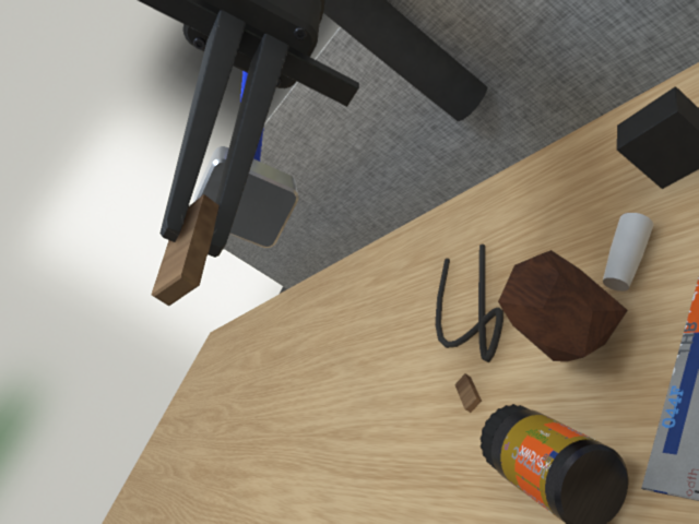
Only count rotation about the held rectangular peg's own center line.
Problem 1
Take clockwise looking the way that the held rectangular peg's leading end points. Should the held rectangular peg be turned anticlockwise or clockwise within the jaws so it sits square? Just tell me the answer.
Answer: clockwise
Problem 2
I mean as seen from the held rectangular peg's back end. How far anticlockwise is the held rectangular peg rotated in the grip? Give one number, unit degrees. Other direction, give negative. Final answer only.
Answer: 20
